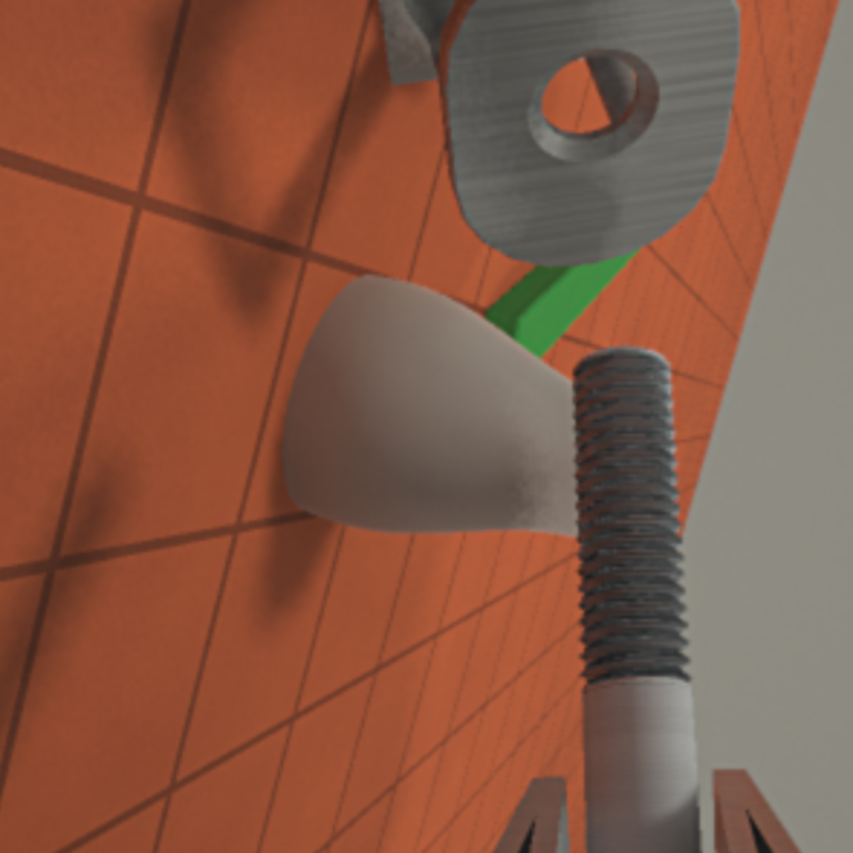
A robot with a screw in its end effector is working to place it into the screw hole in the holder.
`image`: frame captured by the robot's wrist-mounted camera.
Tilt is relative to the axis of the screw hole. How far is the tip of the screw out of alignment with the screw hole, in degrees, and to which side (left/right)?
15 degrees, right
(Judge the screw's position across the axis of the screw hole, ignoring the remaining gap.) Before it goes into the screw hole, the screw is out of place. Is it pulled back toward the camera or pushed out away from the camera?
Pushed out
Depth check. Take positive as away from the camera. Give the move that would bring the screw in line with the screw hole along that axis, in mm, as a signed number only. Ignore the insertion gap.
-12
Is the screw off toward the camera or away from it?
away
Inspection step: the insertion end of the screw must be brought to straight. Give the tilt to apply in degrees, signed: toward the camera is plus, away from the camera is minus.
-8°
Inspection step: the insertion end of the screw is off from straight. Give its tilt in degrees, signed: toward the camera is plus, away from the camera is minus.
8°
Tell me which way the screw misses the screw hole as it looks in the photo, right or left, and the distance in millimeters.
Left, 6 millimeters
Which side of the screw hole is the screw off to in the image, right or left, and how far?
Left, 6 mm
